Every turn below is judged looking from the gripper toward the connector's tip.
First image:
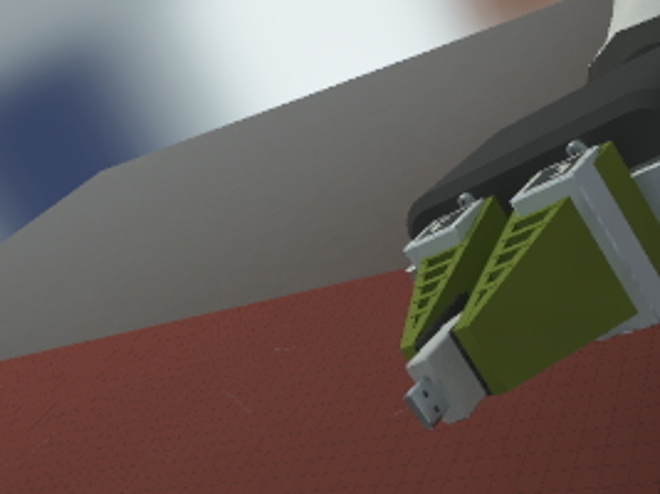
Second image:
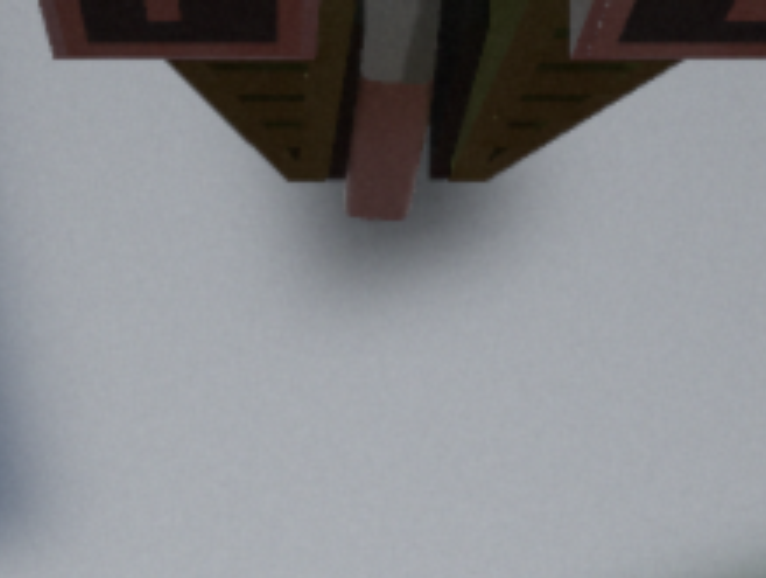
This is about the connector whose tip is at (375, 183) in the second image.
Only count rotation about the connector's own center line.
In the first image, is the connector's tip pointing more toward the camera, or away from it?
Toward
